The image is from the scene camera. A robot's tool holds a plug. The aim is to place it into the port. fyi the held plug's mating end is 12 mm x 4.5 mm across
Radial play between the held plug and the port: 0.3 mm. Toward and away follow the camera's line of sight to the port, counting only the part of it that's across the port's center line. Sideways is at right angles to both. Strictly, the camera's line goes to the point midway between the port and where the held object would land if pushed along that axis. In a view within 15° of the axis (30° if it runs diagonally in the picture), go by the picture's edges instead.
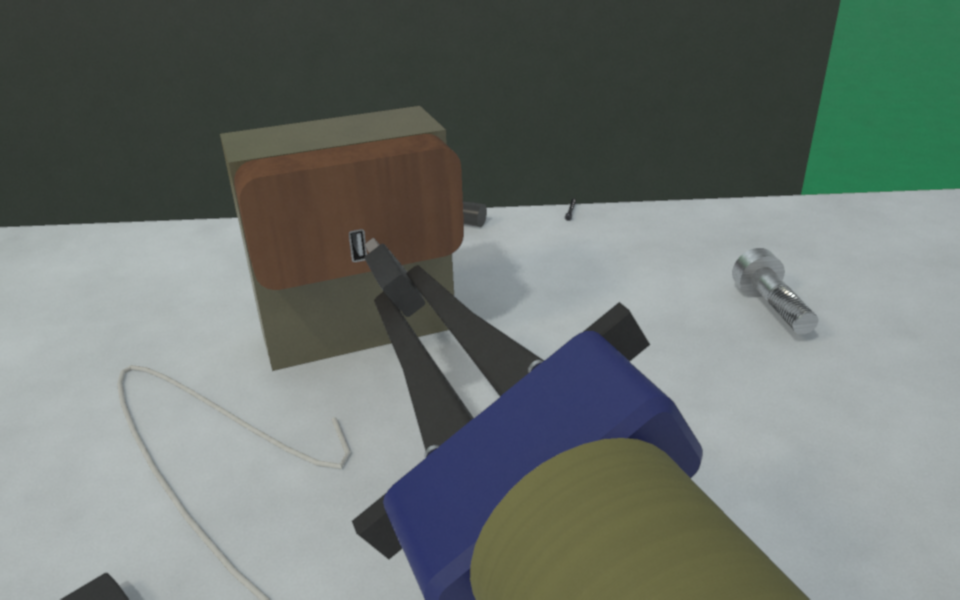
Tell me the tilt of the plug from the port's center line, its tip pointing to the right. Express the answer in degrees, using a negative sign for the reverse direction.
0
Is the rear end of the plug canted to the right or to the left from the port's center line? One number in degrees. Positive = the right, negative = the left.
0
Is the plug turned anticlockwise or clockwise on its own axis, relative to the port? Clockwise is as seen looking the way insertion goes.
Anticlockwise
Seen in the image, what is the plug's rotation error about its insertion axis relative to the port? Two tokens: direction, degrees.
anticlockwise 30
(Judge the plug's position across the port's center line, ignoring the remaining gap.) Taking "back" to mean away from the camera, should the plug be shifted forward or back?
forward
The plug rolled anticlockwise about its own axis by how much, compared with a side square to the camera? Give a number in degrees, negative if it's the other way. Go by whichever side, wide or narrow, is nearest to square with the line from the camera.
8
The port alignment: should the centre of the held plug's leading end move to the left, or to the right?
Left
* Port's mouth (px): [358, 245]
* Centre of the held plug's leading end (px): [377, 251]
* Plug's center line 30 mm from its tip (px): [398, 286]
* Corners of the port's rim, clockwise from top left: [349, 232], [362, 230], [366, 258], [353, 261]
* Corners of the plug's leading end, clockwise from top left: [364, 244], [373, 237], [390, 258], [381, 264]
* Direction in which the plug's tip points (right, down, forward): [-0.36, -0.48, 0.80]
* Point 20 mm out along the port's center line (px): [370, 268]
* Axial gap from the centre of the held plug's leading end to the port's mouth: 7 mm
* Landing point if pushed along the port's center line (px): [373, 244]
